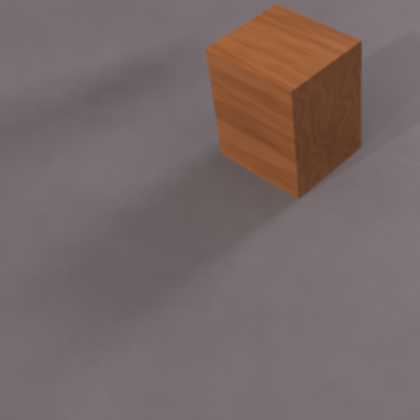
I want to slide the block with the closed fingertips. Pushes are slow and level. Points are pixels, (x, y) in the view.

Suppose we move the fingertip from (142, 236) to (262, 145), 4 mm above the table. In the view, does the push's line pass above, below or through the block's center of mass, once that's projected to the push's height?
Above it

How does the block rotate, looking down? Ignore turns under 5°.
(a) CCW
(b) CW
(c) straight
b
